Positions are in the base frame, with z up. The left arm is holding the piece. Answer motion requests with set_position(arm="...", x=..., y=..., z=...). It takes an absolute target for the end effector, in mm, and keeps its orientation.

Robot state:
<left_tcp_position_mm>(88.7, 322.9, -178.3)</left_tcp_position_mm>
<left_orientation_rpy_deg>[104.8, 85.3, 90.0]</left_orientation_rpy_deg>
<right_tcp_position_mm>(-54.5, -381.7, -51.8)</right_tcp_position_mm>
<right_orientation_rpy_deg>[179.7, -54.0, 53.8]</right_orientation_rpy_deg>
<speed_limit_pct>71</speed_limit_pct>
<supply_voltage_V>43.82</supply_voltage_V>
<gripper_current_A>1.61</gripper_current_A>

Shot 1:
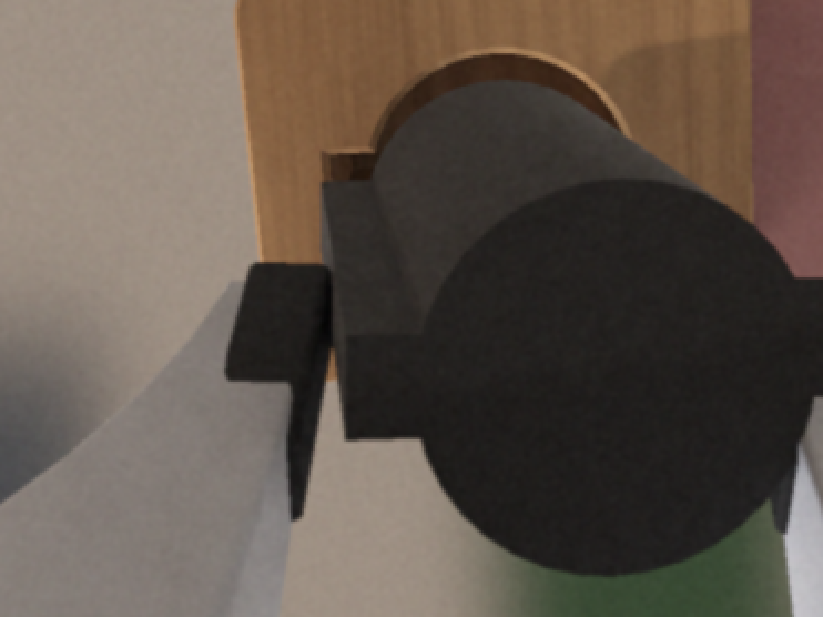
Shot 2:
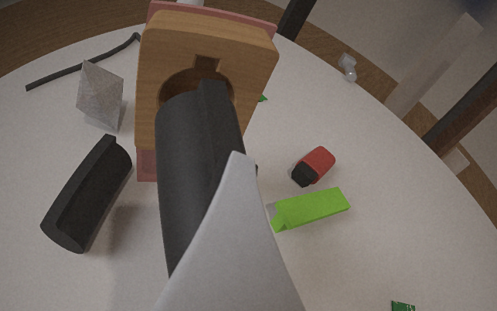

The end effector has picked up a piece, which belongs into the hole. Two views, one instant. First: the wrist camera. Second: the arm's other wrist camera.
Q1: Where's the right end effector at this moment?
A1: (-54.5, -381.7, -51.8)
